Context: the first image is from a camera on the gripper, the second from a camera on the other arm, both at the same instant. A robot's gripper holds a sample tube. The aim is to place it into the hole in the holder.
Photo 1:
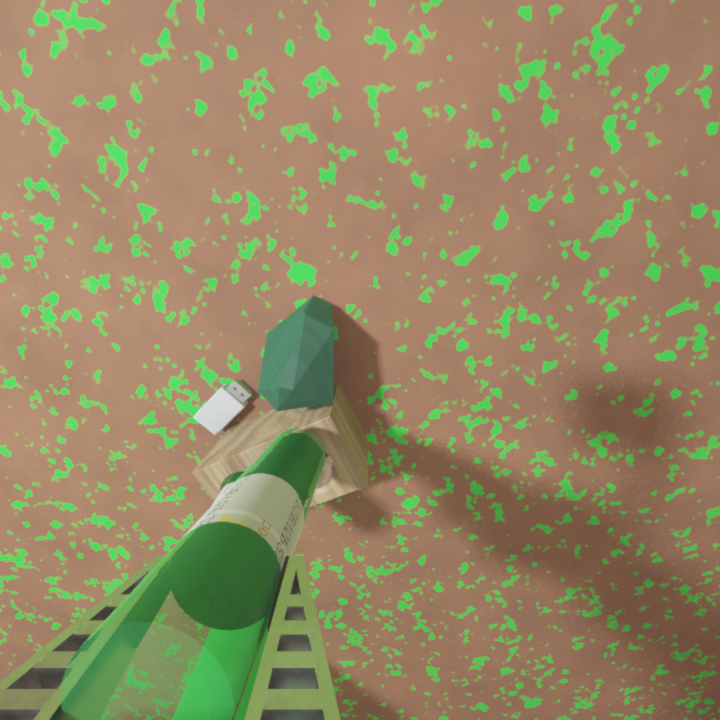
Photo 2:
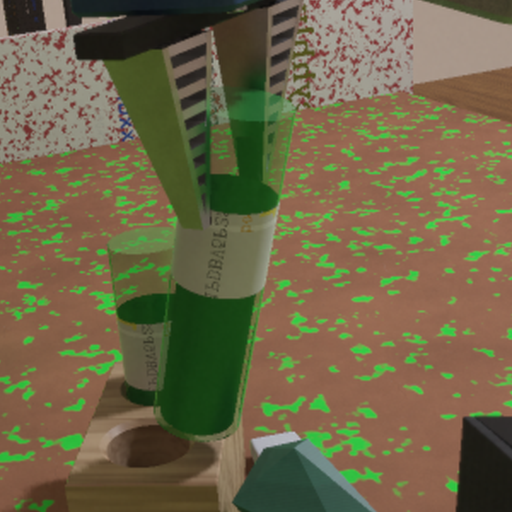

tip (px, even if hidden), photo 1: (298, 454)
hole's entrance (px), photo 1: (309, 471)
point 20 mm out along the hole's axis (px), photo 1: (301, 498)
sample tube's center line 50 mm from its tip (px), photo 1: (262, 513)
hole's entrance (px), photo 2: (147, 441)
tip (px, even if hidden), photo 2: (196, 417)
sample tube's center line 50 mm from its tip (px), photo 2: (217, 277)
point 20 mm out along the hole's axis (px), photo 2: (140, 387)
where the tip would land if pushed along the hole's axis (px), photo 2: (199, 450)
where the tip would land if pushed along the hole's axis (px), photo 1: (303, 441)
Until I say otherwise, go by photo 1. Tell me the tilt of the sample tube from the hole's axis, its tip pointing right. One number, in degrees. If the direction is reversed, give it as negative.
4.6
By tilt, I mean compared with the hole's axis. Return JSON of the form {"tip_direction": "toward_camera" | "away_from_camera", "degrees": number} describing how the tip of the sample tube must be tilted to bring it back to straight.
{"tip_direction": "toward_camera", "degrees": 13.1}
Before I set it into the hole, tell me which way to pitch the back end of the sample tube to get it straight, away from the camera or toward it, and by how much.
Away from the camera by 13.1°
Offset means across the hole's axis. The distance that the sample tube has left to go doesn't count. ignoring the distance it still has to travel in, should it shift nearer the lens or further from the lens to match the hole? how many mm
further from the lens, 17.1 mm
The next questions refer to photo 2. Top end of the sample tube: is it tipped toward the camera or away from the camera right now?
toward
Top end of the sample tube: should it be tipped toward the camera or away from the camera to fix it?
away
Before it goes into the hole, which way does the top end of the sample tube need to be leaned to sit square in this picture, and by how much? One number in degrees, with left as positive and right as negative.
11.5°
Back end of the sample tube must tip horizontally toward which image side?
Left
